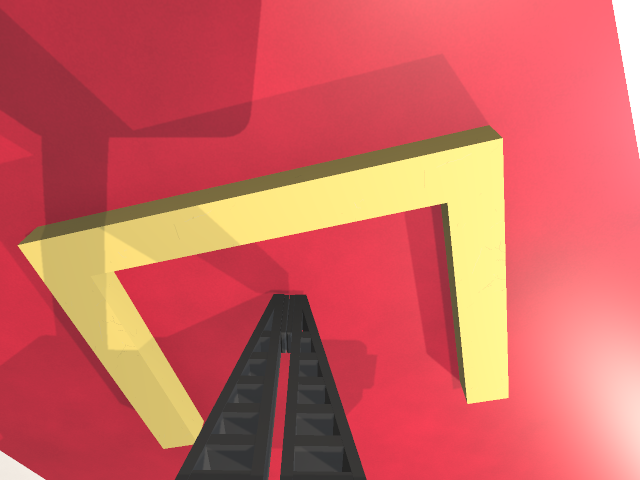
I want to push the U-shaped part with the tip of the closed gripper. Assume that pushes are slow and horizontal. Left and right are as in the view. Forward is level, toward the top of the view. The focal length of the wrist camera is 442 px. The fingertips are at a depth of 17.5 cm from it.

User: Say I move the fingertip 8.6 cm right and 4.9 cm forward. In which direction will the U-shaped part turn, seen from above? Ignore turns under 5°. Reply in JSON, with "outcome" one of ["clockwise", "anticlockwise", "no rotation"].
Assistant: {"outcome": "no rotation"}
